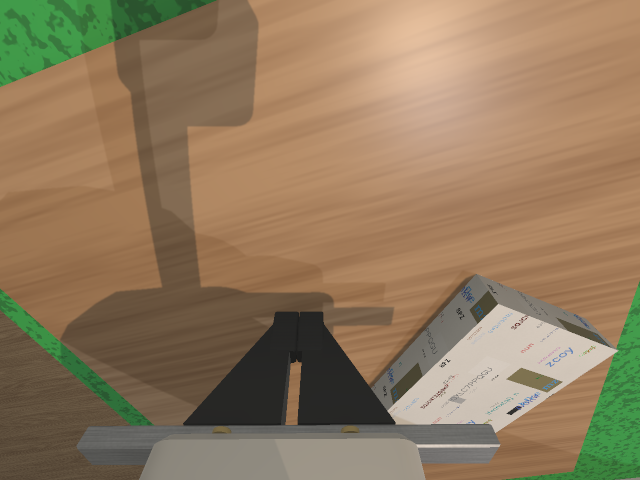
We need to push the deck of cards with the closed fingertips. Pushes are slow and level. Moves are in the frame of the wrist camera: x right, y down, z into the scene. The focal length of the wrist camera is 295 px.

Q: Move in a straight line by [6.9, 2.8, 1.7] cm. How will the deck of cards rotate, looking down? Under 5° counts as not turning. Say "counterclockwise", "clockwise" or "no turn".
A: no turn

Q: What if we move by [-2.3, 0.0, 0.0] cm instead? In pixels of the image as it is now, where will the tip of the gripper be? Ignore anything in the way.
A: [246, 317]
